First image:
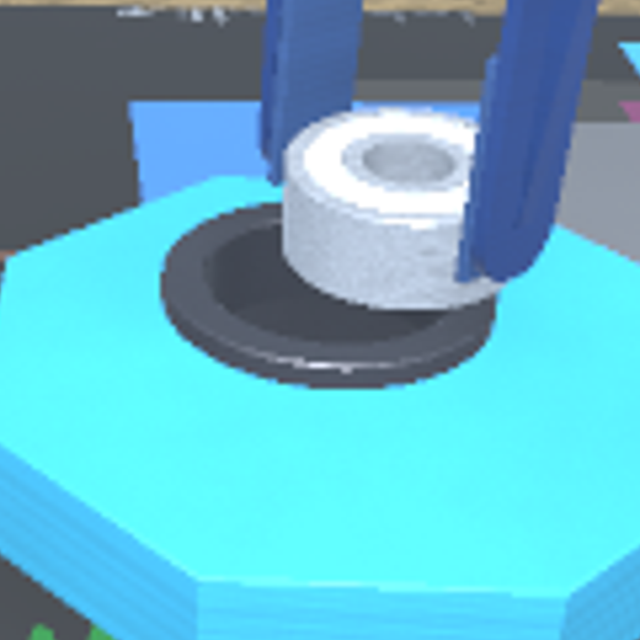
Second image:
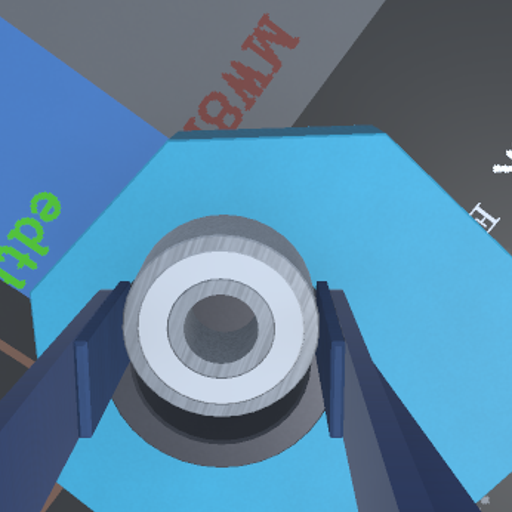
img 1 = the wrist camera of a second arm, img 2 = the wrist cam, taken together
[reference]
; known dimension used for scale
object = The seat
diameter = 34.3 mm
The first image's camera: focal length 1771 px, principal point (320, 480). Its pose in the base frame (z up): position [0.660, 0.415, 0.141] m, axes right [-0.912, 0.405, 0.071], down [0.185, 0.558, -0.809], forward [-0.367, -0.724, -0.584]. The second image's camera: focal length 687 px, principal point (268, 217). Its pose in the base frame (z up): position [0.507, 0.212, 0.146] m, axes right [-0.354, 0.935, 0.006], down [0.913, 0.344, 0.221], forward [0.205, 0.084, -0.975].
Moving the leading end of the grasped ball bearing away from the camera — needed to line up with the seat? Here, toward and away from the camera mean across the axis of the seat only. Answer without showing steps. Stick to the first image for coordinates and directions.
No

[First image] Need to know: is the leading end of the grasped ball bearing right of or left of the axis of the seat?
Right
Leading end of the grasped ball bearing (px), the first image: (401, 246)
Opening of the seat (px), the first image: (330, 276)
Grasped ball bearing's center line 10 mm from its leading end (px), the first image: (407, 182)
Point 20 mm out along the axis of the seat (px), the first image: (342, 142)
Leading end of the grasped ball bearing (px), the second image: (224, 300)
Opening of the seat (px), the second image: (220, 362)
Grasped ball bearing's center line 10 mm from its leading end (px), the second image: (222, 322)
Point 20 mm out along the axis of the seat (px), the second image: (213, 414)
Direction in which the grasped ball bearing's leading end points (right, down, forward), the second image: [-0.01, -0.26, 0.97]
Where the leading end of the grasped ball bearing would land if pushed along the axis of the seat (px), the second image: (225, 299)
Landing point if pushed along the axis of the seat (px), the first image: (400, 251)
